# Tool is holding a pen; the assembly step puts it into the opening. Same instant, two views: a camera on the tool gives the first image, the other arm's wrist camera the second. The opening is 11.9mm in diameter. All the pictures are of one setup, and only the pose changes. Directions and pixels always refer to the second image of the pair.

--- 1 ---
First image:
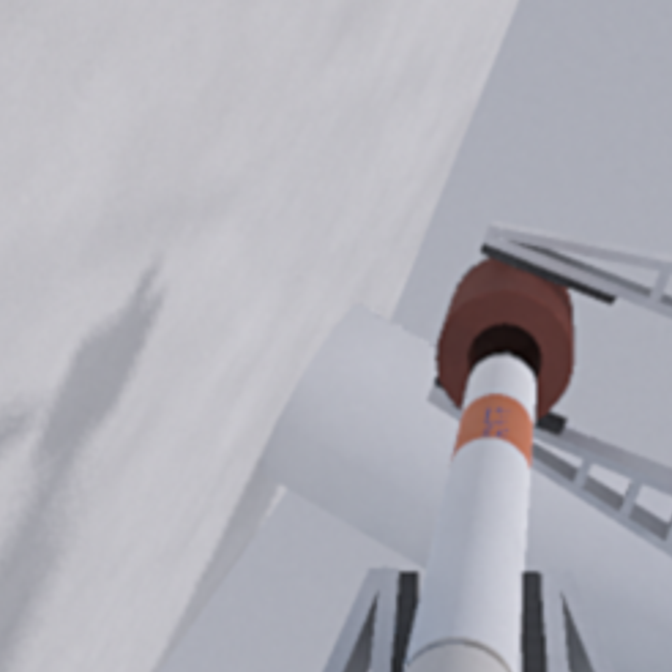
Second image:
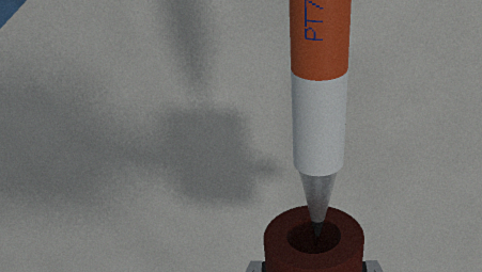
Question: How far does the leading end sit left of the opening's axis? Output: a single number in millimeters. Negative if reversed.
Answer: -1
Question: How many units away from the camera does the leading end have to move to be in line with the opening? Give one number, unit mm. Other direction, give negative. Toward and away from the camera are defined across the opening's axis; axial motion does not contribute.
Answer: 0
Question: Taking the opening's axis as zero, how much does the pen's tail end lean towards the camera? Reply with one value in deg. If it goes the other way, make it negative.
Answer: 0
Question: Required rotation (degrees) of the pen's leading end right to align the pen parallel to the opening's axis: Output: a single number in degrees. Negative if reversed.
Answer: 0
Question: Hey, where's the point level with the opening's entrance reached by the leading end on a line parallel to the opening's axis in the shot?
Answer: [317, 235]
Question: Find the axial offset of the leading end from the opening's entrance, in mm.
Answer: 0 mm

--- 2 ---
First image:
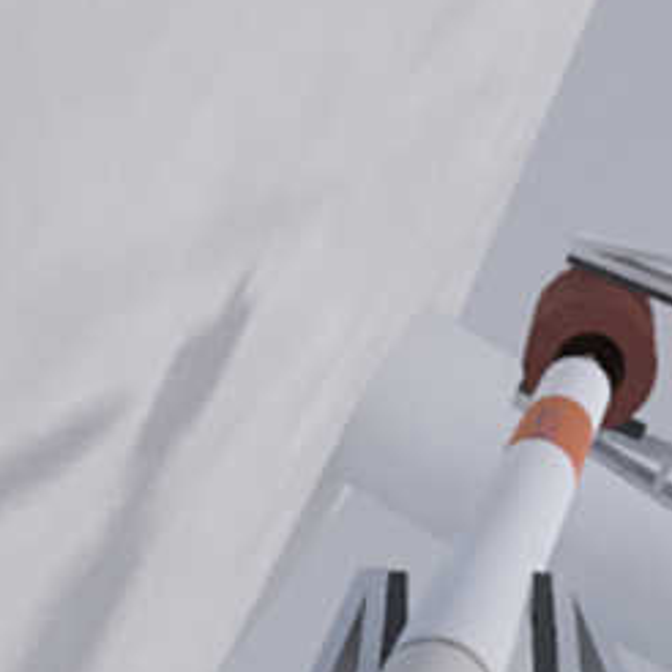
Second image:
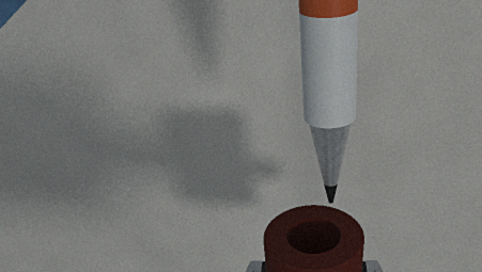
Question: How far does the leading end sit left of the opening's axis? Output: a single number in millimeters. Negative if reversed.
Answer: -4
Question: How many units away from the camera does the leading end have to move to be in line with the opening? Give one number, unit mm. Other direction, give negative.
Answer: -1
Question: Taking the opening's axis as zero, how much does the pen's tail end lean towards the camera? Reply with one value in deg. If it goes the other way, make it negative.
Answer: -5
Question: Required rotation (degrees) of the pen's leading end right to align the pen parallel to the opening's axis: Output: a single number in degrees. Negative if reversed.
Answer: -2
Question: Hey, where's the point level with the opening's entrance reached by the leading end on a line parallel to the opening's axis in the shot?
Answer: [330, 231]
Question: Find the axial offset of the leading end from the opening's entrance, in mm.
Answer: 8 mm

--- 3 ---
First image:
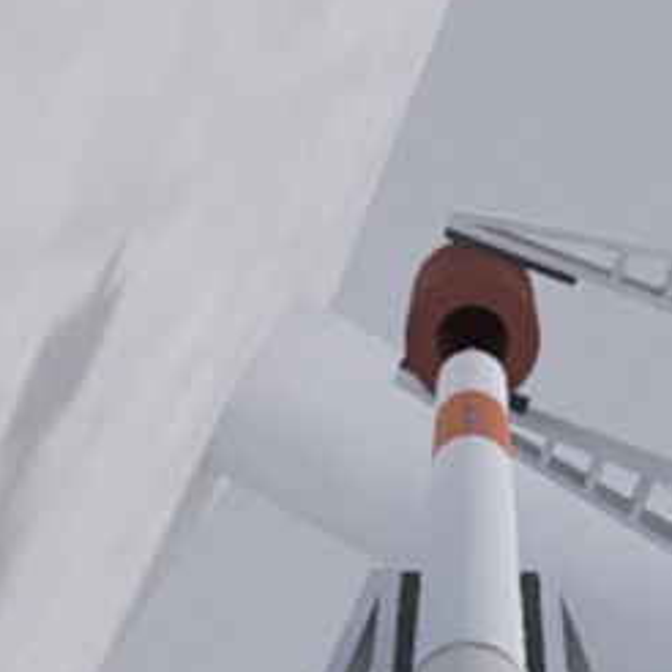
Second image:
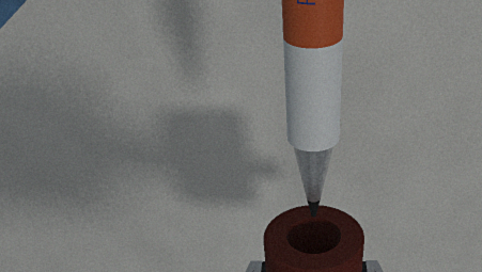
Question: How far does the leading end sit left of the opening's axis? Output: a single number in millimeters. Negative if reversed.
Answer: 0
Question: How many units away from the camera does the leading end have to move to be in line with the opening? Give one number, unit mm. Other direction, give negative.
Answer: 0
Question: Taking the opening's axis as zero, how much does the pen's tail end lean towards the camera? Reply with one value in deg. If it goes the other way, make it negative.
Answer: 0
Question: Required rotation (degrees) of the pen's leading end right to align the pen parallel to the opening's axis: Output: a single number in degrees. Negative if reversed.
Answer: 0
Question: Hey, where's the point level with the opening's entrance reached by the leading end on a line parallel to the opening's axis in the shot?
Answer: [313, 235]
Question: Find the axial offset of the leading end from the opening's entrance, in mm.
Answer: 6 mm

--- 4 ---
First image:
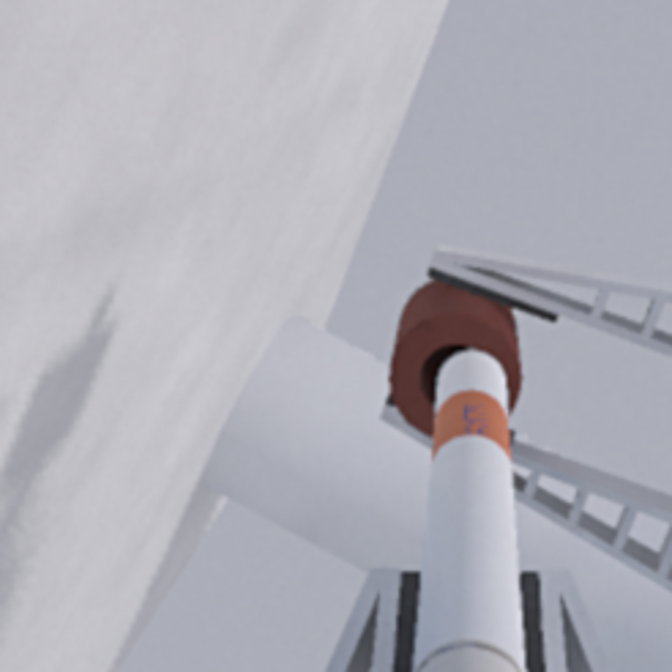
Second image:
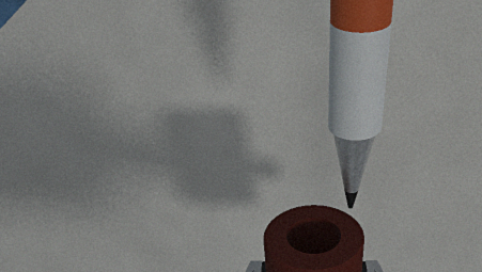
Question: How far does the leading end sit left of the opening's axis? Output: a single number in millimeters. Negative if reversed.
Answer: -8
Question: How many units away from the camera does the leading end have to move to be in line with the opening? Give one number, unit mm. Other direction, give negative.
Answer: 0
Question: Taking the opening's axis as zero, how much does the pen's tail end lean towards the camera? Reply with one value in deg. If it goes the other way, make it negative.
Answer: 0
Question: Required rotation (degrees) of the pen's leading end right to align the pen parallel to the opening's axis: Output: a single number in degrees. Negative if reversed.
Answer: 0
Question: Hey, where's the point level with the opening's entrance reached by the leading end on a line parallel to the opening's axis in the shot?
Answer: [348, 236]
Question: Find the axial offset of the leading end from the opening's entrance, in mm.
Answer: 8 mm

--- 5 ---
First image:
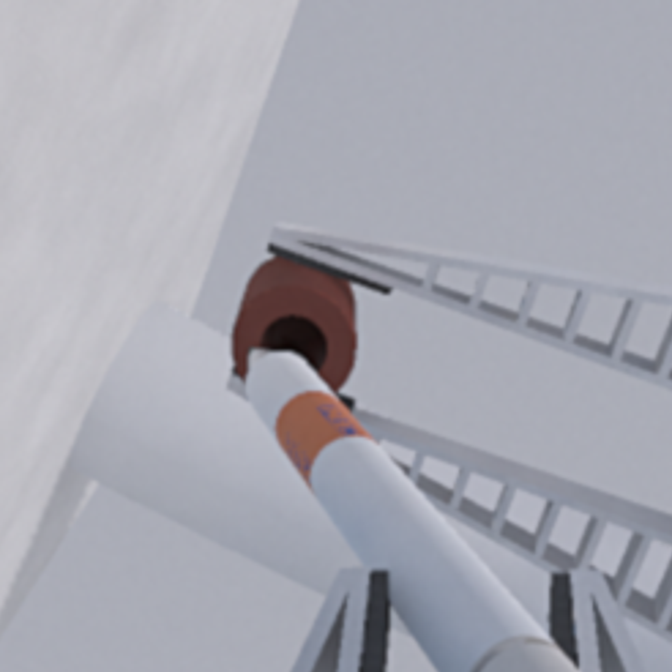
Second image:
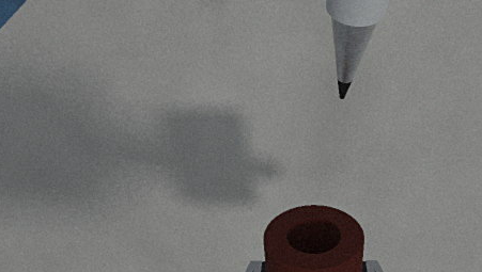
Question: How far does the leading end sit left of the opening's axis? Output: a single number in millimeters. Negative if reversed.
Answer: -5
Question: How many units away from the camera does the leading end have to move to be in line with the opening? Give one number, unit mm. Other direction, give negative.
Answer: -7
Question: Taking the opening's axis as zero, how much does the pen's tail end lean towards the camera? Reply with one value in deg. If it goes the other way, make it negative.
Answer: 15
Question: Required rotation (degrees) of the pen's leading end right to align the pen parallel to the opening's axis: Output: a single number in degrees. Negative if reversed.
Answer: 5
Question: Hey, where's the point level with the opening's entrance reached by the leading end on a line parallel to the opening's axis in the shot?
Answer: [337, 214]
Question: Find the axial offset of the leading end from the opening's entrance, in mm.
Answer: 29 mm
